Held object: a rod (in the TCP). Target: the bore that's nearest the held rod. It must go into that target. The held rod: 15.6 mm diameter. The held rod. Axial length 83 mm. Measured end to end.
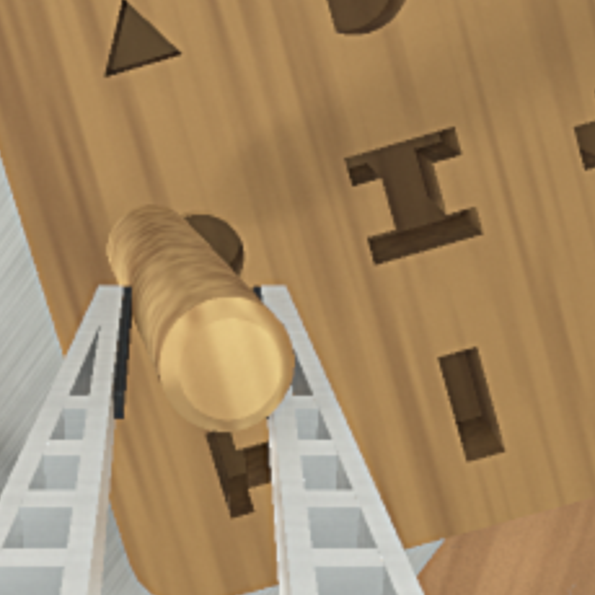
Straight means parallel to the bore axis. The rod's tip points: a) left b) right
a
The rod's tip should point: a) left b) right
b
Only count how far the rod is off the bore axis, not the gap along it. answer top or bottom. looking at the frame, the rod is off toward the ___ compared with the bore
top
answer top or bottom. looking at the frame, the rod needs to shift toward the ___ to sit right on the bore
bottom
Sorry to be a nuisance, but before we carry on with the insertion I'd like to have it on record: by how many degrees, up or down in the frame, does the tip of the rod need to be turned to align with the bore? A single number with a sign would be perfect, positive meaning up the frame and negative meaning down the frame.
+2.4°
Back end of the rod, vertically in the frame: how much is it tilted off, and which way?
2.4°, up
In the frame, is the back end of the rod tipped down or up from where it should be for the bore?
up
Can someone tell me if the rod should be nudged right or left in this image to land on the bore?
It should be nudged right.
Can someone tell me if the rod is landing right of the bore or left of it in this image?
It's landing left of it.
